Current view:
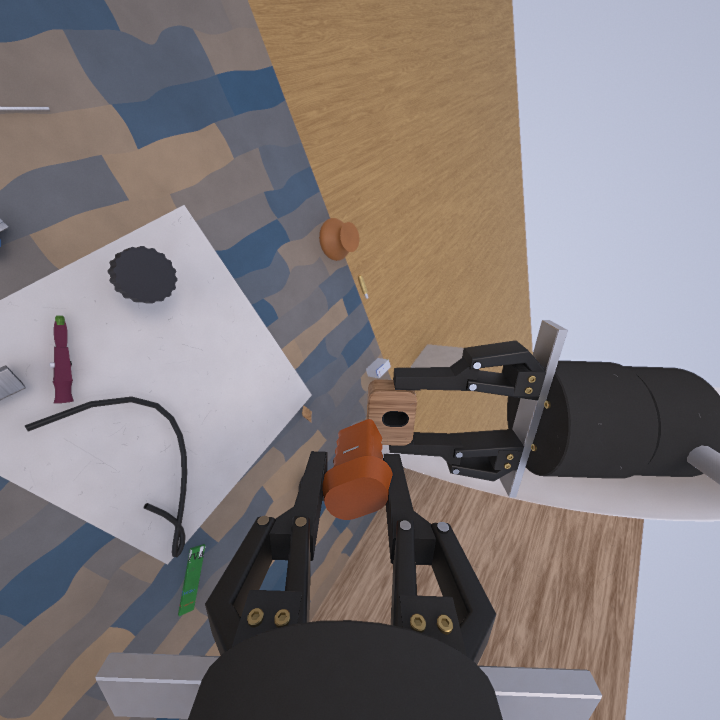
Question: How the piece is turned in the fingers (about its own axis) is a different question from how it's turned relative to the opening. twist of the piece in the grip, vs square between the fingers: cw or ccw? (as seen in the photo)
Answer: ccw
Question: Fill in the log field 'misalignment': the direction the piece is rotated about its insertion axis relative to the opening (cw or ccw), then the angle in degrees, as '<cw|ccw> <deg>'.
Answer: ccw 28
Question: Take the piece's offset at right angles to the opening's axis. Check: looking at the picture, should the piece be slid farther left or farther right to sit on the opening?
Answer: Farther right
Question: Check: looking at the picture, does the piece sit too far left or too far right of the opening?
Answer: Too far left
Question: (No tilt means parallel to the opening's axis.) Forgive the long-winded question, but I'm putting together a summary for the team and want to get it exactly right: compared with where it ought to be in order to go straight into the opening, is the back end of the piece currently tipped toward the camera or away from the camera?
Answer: Toward
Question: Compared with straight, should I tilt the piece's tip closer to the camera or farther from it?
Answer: Closer to the camera.
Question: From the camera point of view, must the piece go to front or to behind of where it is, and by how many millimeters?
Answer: To front, 2.2 mm
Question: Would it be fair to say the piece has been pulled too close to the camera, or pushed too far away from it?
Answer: pushed
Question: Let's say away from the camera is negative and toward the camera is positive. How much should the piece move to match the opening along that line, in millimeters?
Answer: +2.2 mm
